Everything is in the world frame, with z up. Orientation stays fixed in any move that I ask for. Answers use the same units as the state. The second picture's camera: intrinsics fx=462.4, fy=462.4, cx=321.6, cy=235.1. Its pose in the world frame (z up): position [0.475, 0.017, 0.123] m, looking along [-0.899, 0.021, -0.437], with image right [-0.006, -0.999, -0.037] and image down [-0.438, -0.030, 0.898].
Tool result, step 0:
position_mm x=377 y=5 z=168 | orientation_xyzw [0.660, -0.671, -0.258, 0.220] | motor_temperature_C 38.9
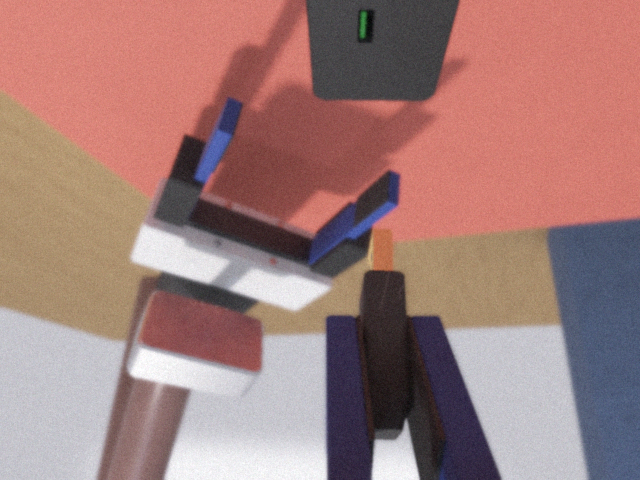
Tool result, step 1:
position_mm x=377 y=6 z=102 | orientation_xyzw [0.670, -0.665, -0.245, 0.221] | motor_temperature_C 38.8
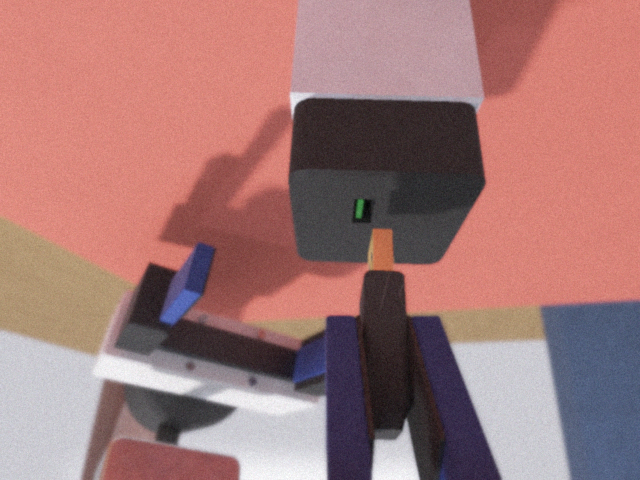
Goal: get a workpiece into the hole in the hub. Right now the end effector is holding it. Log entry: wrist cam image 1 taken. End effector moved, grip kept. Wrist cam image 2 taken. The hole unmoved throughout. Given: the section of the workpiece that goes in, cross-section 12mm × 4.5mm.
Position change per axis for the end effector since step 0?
x=0 y=1 z=-66
